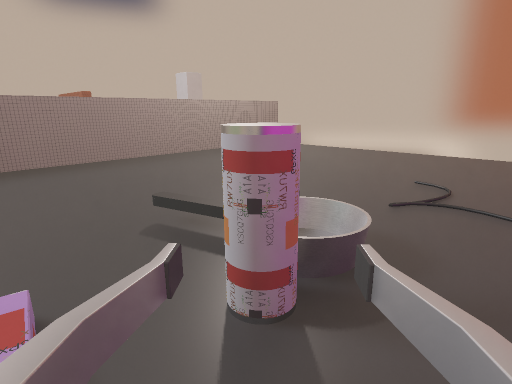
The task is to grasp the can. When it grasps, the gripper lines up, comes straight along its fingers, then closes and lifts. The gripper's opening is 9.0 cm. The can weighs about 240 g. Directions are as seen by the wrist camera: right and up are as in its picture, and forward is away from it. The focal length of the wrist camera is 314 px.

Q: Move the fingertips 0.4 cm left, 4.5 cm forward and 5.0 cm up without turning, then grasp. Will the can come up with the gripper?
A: Yes.

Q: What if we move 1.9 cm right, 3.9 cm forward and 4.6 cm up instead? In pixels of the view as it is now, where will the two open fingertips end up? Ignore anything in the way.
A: (225, 176) and (365, 176)

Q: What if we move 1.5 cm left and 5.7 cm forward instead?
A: (180, 242) and (308, 243)
